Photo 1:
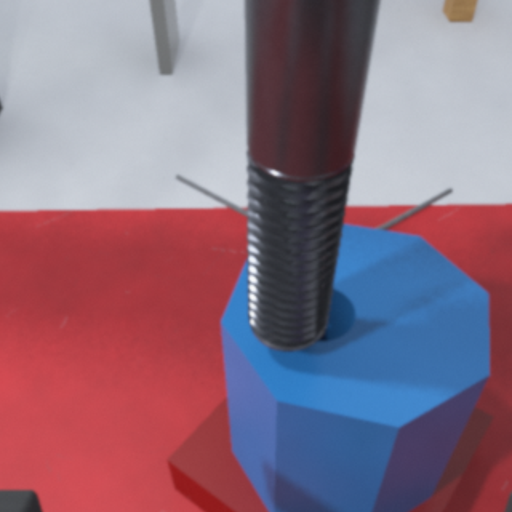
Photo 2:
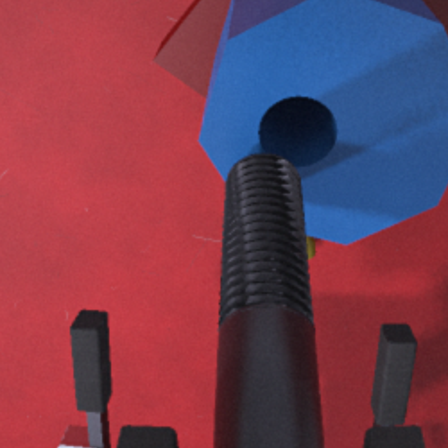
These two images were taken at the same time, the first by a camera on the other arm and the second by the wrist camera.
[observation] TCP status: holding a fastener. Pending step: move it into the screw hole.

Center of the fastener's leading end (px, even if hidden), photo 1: (287, 320)
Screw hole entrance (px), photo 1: (317, 312)
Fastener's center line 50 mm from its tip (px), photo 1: (300, 158)
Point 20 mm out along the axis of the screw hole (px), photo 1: (322, 258)
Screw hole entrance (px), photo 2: (298, 132)
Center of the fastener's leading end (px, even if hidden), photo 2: (263, 182)
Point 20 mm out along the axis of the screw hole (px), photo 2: (301, 169)
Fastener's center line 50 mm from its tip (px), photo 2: (266, 327)
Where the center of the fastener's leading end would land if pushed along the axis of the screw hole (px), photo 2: (263, 166)
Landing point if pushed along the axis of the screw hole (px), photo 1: (286, 342)

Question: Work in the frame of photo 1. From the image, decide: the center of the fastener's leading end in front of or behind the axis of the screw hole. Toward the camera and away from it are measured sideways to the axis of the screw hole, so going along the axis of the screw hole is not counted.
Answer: In front

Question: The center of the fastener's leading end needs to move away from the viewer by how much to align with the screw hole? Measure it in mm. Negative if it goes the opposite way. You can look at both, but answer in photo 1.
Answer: +11.4

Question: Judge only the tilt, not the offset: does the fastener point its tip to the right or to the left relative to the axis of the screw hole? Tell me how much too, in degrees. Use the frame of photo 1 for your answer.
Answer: Left, 1°

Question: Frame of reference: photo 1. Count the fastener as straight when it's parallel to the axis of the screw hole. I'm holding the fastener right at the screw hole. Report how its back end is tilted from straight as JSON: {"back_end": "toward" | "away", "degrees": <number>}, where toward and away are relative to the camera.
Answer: {"back_end": "toward", "degrees": 5}

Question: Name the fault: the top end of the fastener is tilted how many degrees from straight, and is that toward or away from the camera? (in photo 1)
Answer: 5 degrees toward the camera

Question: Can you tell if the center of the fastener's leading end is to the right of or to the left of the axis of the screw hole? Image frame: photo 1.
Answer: Left

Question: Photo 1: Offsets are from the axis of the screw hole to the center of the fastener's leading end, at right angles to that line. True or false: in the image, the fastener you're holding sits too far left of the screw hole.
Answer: True
